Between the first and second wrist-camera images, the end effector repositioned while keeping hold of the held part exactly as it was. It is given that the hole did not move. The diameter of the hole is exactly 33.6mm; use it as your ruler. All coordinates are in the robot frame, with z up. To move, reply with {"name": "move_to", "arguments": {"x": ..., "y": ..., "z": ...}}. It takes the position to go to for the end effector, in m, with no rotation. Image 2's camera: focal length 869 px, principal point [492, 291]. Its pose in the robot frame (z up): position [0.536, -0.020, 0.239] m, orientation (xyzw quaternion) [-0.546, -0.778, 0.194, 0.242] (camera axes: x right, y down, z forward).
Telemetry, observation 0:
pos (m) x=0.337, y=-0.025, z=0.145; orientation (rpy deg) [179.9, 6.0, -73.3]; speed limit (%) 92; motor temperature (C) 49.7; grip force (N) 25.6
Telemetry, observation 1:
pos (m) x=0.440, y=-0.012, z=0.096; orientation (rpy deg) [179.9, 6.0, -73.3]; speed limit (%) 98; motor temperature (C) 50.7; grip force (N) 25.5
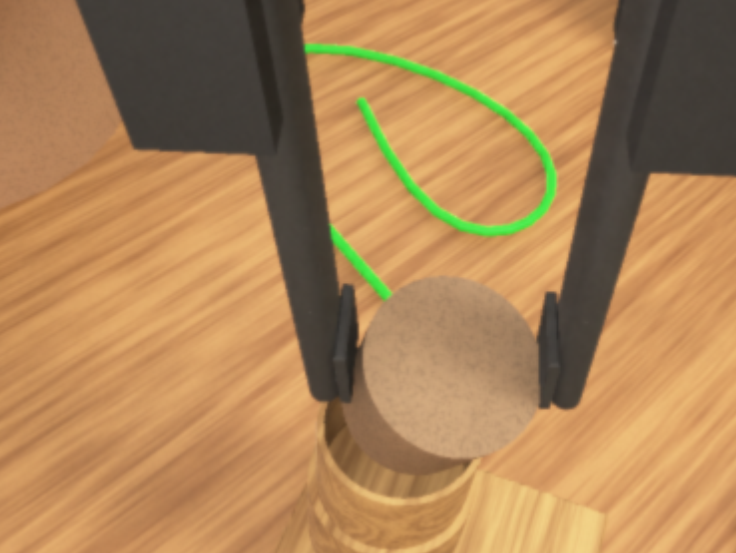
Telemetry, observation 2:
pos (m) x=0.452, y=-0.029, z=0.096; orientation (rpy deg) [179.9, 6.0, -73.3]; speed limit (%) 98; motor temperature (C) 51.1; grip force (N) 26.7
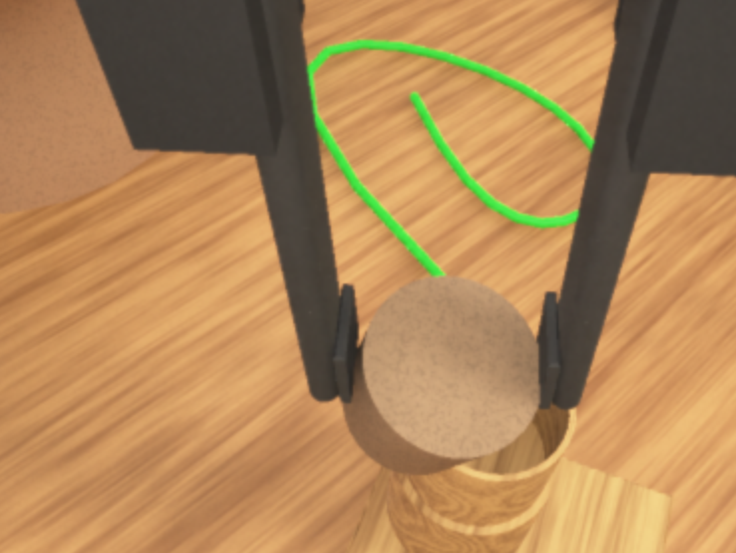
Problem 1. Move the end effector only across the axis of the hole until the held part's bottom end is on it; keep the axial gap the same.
{"name": "move_to", "arguments": {"x": 0.442, "y": -0.013, "z": 0.096}}
